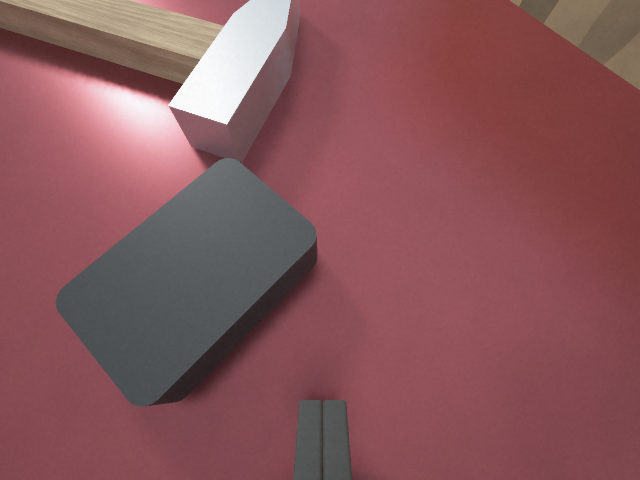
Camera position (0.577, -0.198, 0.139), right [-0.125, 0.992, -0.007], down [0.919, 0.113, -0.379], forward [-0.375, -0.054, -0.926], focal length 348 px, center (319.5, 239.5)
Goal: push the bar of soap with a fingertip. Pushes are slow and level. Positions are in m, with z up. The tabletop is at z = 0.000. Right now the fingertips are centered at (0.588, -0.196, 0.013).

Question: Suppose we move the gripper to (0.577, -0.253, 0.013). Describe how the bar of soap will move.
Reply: It slides, and turns clockwise by about 25° (seen from above).

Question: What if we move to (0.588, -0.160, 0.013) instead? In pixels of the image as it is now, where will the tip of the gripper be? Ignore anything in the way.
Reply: (437, 437)

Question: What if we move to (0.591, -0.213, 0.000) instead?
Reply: (274, 418)

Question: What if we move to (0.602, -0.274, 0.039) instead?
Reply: (6, 452)

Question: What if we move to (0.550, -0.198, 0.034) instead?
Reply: (331, 289)
